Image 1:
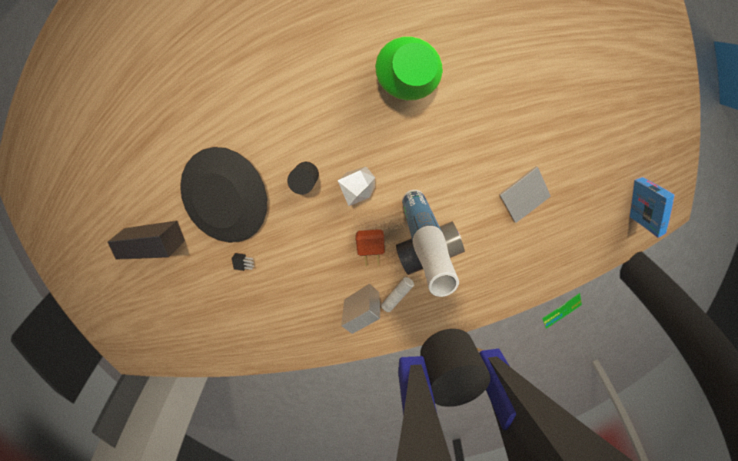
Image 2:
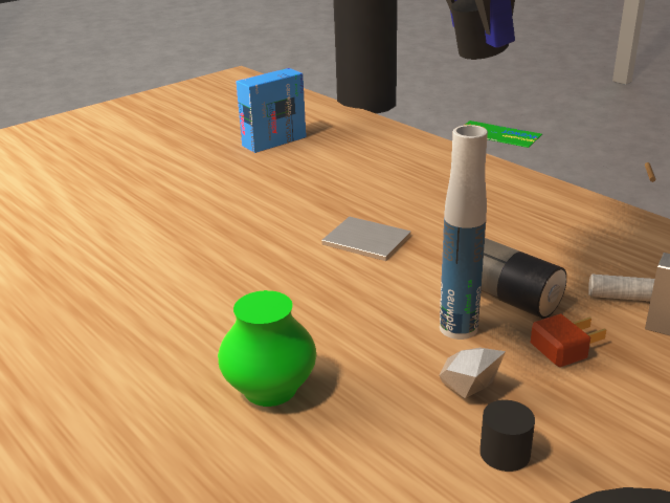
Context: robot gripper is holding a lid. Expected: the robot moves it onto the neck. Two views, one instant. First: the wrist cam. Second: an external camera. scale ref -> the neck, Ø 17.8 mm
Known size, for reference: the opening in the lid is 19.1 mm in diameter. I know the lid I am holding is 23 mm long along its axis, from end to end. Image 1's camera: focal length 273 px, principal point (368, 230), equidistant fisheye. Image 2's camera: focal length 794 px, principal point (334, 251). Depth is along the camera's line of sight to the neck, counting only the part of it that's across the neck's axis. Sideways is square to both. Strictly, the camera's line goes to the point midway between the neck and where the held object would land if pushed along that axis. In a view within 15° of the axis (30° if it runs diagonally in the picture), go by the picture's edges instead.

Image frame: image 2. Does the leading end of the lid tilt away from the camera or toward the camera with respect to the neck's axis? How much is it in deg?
away, 6.2°
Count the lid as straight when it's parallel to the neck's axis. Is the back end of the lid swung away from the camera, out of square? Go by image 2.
No
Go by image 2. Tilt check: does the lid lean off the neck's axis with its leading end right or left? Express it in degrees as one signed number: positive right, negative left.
11.3
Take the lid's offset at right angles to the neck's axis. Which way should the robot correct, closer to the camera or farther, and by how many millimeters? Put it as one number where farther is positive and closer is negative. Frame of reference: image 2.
+7.0 mm
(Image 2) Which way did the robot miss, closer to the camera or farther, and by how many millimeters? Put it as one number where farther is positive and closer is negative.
-7.0 mm
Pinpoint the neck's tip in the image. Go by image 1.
(443, 285)
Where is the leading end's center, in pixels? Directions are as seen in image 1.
(446, 349)
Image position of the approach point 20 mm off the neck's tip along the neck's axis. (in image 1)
(452, 310)
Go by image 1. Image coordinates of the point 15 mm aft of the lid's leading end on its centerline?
(455, 372)
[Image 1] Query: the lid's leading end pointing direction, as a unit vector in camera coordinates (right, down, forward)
[0.00, -0.27, 0.96]
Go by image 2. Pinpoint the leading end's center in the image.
(483, 49)
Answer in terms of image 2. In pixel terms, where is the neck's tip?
(470, 131)
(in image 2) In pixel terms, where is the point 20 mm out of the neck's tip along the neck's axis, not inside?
(472, 93)
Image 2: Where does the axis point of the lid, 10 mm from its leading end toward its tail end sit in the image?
(480, 29)
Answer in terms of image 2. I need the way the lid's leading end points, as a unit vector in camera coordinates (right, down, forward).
[0.24, 0.80, 0.55]
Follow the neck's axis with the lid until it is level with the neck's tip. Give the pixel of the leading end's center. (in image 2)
(477, 136)
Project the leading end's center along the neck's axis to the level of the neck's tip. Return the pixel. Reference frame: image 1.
(430, 285)
